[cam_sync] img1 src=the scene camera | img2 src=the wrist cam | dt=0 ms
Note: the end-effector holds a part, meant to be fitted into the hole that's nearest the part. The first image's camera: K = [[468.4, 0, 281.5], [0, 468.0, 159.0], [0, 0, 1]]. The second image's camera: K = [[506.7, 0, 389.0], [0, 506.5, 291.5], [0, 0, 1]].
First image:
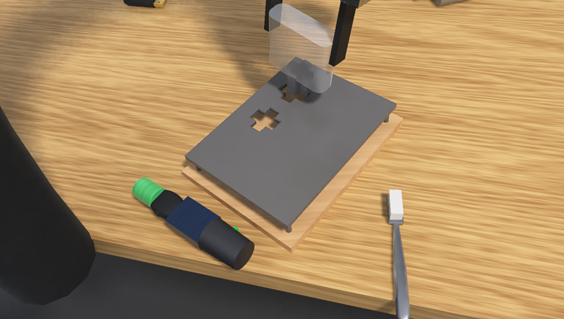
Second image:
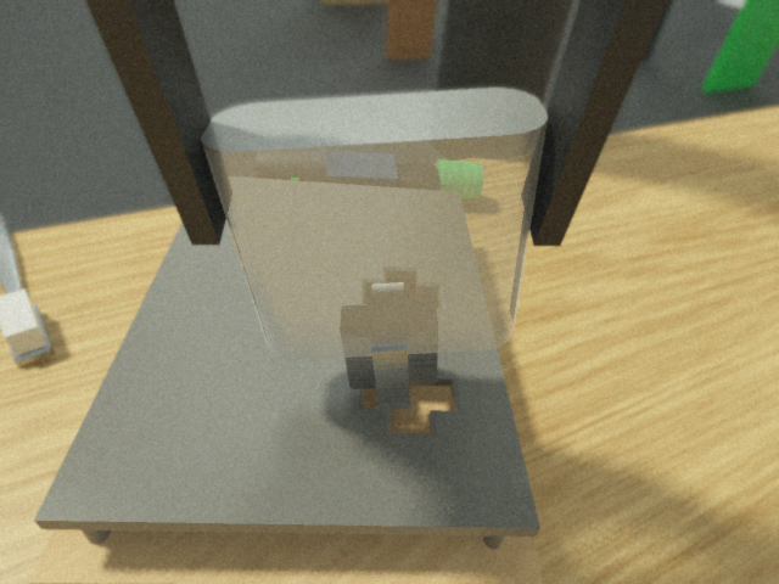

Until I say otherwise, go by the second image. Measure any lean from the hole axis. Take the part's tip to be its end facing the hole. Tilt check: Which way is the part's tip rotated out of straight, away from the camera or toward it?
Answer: The tip is rotated 2° away from the camera.
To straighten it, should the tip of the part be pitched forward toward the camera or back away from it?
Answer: The tip should be pitched forward toward the camera.
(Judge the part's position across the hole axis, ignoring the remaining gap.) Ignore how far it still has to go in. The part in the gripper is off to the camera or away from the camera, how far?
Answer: To the camera, 1.4 mm.
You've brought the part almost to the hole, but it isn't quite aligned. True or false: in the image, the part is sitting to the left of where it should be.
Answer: True
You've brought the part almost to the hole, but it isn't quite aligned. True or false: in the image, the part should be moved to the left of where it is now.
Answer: False
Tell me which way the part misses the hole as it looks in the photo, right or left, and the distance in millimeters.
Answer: Left, 5.0 millimeters
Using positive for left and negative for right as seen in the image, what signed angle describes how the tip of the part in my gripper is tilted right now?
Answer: -8°
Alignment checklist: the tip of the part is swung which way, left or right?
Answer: right
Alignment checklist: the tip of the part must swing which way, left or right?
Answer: left
